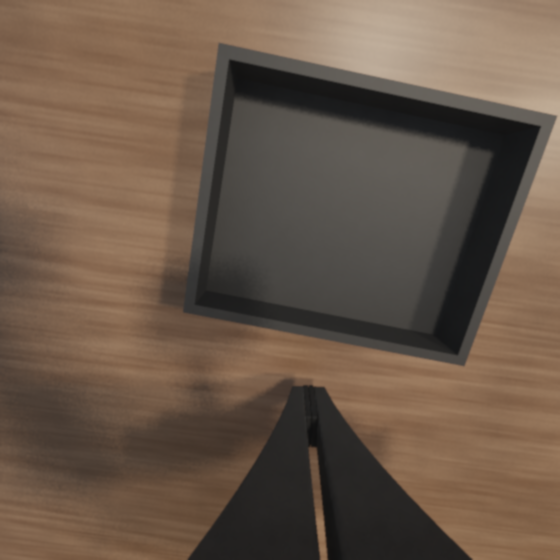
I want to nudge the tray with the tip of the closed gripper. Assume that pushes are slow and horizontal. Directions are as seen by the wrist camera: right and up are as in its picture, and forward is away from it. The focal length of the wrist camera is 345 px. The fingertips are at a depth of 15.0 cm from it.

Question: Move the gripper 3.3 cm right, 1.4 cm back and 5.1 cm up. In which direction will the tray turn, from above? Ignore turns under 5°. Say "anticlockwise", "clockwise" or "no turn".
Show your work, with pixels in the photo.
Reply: The push goes from (307, 398) to (393, 279).
In the photo, it goes mostly up.
The center of mass is at (347, 218). Projected to the push's height, it's at (351, 220).
The push's line passes right of the center of mass.
Pushing up, right of the center of mass, turns it counterclockwise.
Answer: anticlockwise

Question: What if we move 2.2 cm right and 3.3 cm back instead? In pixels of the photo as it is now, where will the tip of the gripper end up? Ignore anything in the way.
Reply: (379, 431)

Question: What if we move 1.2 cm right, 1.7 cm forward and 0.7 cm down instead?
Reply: (330, 400)
